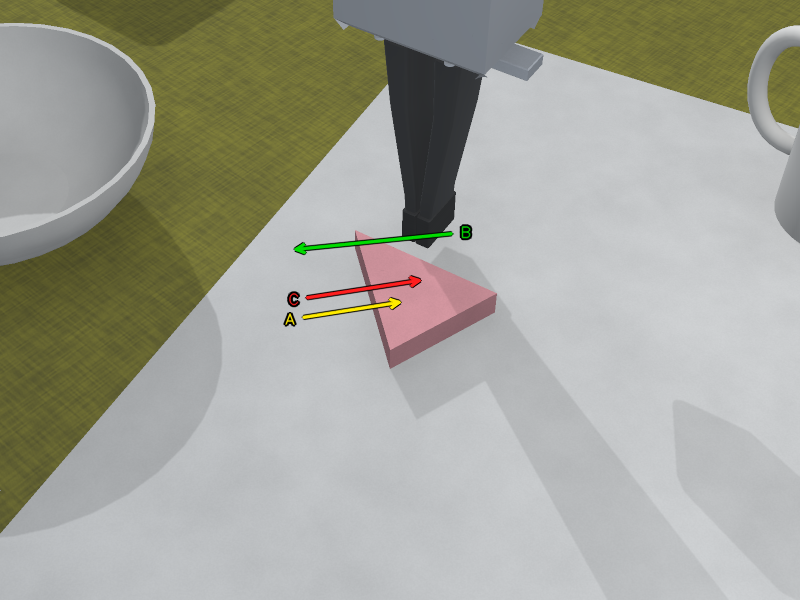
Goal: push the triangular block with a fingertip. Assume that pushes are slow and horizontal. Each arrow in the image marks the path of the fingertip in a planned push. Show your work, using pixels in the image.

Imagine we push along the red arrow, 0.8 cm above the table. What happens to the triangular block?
Center of mass: (413, 298)
Path: (307, 297) to (419, 280)
Looking along the push, its line passes 1.0 cm left of the center of mass.
Pushing on the left turns it clockwise.
Answer: It slides, and turns clockwise by about 45° (seen from above).
